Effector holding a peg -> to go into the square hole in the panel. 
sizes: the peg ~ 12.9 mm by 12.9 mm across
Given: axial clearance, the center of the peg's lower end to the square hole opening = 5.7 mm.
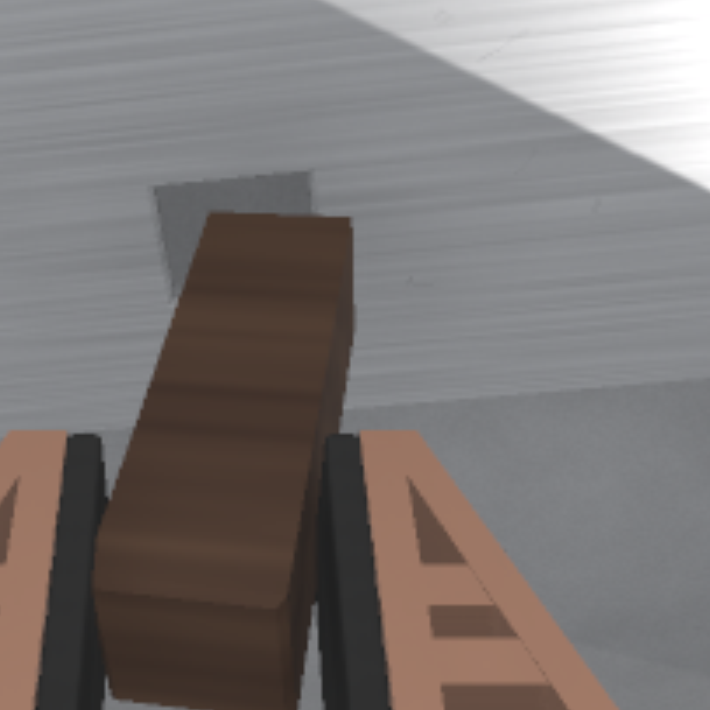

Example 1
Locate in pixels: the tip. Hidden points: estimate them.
(284, 267)

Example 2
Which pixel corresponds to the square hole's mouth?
(238, 241)

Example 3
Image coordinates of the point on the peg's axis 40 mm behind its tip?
(197, 633)

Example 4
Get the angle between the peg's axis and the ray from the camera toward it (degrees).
38°

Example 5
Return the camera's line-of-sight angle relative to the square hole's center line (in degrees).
41°

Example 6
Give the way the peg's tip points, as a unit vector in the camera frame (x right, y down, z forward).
[0.19, -0.56, 0.80]

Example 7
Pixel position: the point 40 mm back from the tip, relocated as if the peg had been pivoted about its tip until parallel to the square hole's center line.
(318, 673)

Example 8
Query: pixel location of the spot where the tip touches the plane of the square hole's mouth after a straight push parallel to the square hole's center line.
(281, 227)

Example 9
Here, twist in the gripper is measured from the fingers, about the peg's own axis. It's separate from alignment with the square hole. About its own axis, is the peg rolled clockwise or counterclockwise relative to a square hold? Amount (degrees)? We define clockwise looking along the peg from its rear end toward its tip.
Counterclockwise, 5°

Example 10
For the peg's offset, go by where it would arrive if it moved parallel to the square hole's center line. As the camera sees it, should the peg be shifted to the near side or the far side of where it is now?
the far side

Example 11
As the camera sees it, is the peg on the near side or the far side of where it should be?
the near side

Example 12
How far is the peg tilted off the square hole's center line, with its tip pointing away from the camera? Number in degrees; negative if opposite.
+6

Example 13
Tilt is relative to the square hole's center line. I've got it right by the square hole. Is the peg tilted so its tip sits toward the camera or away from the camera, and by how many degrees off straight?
Tip away from the camera, 6°

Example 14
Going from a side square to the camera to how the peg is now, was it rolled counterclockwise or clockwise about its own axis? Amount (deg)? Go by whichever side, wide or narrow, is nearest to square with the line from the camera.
Counterclockwise, 14°

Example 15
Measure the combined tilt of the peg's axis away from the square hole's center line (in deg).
13°
